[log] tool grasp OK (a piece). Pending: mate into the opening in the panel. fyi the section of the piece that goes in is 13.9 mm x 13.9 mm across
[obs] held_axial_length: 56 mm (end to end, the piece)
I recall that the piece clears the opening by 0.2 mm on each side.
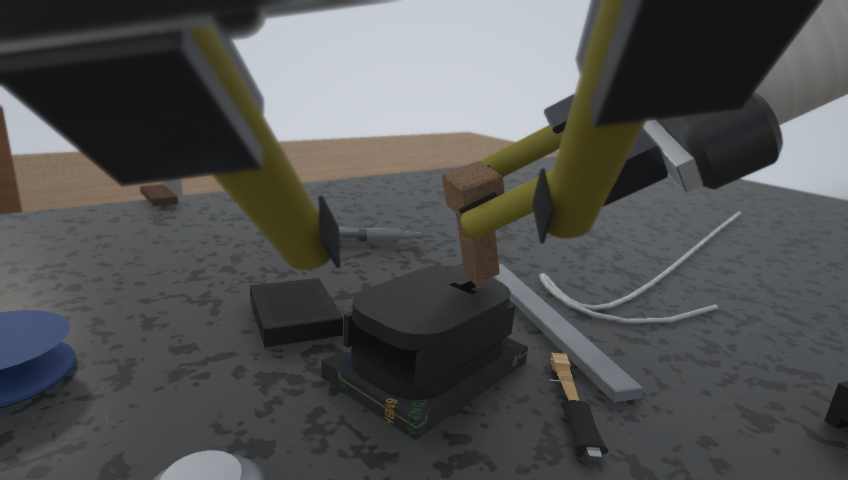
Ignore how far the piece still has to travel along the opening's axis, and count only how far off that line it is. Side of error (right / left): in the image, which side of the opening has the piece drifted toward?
Right

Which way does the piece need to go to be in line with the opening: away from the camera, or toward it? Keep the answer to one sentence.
It needs to go toward the camera.

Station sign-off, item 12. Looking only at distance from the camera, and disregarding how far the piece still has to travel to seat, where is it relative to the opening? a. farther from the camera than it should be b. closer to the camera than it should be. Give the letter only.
a

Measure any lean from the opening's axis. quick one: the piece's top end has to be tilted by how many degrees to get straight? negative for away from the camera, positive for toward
-16°

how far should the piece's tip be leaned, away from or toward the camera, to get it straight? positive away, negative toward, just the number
-16°

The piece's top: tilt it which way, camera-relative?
Away from the camera.

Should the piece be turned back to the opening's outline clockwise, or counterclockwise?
counterclockwise

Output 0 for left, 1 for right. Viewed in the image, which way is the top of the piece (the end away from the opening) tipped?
0

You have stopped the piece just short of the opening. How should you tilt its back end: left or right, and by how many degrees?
Right, 11°

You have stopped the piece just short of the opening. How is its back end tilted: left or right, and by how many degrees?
Left, 11°
